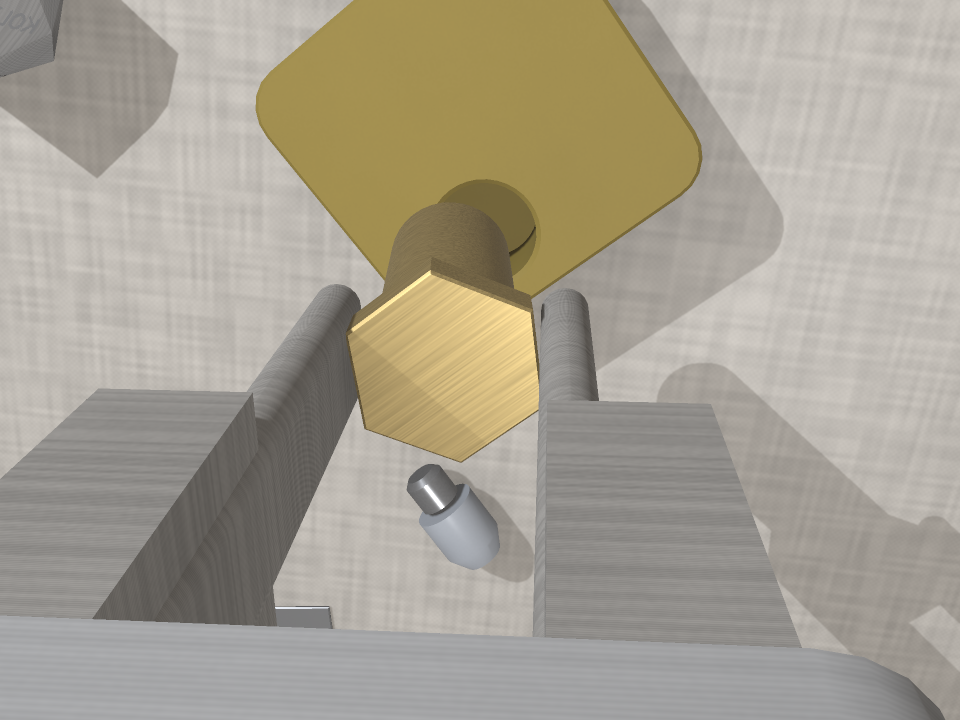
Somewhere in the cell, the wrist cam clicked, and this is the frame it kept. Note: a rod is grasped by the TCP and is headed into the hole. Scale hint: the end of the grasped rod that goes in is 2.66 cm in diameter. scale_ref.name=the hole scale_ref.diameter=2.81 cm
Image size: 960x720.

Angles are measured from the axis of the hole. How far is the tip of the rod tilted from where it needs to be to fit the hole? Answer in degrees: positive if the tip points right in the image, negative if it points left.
-5°
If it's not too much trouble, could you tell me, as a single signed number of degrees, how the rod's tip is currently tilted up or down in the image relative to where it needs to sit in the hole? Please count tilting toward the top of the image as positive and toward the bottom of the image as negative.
+2°
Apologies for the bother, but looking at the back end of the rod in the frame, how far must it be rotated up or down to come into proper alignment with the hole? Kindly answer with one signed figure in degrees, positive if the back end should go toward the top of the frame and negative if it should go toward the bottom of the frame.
+2°
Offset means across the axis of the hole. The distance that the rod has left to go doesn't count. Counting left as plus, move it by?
-5.0 mm
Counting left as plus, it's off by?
5.0 mm
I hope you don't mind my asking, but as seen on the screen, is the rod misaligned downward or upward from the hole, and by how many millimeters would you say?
Upward, 6.3 mm
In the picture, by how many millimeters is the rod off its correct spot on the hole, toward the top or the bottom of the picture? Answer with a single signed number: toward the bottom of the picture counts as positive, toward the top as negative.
-6.3 mm
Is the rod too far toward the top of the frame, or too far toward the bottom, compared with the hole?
Too far toward the top
